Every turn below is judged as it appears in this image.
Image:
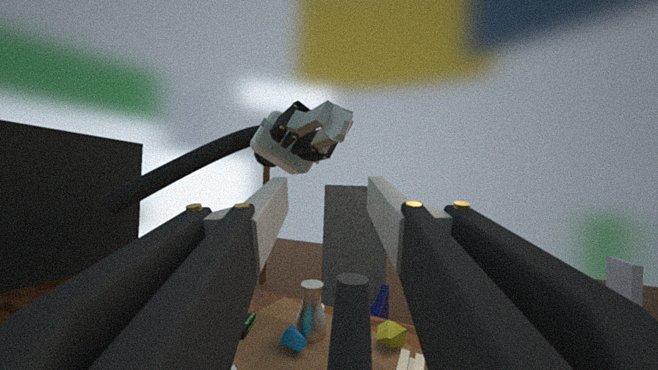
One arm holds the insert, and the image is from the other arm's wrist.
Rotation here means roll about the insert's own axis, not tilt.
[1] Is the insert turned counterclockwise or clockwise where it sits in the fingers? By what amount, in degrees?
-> 18° counterclockwise
